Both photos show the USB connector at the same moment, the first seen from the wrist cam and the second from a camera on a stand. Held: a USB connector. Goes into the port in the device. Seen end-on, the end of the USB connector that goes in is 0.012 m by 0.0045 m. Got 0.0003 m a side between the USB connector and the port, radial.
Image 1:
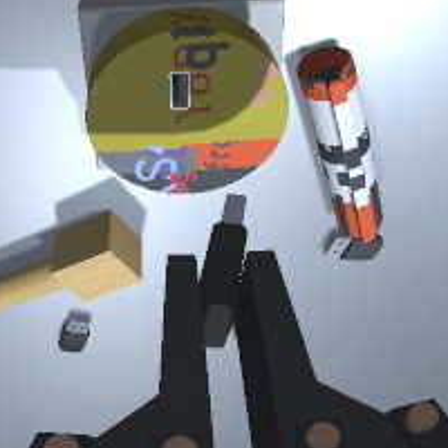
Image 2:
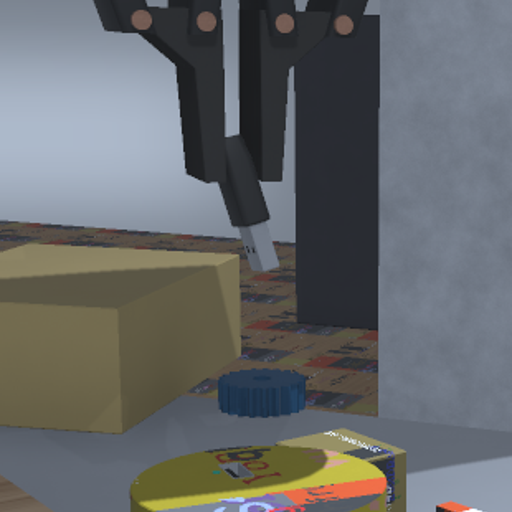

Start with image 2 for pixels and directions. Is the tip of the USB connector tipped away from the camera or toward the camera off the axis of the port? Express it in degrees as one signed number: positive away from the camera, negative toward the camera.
-4
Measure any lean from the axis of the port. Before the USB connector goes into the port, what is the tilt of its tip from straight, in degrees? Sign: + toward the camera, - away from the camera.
+4°
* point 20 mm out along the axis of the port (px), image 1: [184, 131]
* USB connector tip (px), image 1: [234, 215]
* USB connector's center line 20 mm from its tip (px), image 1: [222, 274]
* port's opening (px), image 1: [179, 90]
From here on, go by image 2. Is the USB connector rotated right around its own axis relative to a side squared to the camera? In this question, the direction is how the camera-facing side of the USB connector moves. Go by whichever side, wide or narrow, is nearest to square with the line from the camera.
yes
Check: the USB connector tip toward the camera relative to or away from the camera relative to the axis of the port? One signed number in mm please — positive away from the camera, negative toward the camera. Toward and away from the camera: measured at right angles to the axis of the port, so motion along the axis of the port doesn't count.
+2.9
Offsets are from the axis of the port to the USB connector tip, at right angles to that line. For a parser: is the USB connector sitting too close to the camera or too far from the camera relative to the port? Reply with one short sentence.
It is too far from the camera.
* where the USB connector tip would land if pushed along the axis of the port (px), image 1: [209, 88]
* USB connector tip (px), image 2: [265, 268]
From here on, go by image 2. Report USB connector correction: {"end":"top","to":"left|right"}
{"end":"top","to":"right"}
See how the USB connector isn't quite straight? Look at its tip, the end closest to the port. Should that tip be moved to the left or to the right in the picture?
Left
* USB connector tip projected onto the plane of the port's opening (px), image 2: [268, 466]
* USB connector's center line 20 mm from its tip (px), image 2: [241, 193]
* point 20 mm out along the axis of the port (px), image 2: [234, 396]
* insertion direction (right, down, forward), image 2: [-0.03, 0.97, 0.23]
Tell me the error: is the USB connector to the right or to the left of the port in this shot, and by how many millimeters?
To the right, 8.3 millimeters
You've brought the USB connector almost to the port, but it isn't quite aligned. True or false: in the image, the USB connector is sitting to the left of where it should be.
False
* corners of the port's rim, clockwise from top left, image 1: [170, 73], [188, 72], [188, 107], [172, 108]
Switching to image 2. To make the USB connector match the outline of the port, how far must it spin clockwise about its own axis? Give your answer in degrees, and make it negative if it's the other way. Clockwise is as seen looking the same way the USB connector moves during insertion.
-3
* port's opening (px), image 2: [236, 470]
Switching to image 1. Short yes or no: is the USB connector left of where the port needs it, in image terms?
No
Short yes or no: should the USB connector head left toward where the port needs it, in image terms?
Yes
